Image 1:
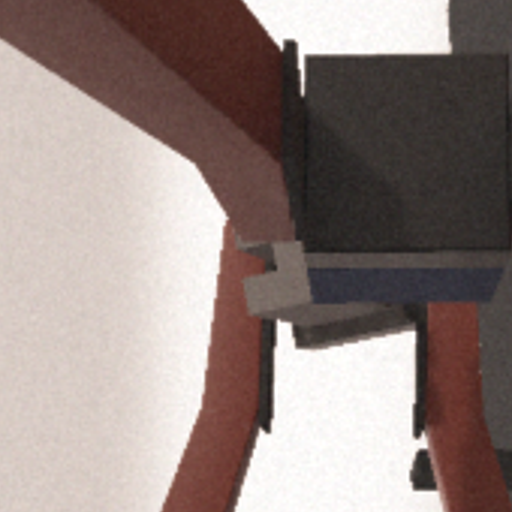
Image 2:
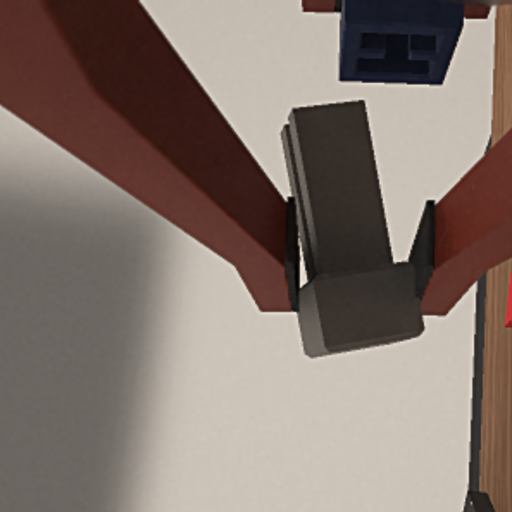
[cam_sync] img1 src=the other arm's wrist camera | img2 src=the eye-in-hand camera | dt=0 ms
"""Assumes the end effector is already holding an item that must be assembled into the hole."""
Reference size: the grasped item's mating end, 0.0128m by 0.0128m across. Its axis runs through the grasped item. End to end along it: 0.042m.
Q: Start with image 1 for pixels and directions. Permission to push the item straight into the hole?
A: No. Swing the item's rear end 13° to the left and 7° nearer to the camera, pivoting on its leading end. Turn it 10° anticlockwise, as seen from its rear end. Shift the item 14 mm to the right. Then guide it straight in.
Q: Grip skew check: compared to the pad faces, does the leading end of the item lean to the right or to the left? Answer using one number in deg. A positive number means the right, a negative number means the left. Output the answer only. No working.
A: -12
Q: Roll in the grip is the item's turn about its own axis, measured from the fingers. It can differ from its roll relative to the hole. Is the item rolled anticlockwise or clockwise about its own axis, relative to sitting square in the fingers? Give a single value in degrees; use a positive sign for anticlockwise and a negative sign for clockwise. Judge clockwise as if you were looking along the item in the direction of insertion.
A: -13
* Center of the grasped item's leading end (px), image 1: [288, 253]
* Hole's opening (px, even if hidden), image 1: [400, 217]
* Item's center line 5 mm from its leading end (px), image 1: [299, 257]
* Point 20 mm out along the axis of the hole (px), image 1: [396, 259]
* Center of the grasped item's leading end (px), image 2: [320, 116]
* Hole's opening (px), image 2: [397, 56]
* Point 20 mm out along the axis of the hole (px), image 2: [395, 163]
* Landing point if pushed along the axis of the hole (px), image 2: [322, 50]
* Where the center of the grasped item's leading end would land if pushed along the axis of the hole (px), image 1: [283, 226]
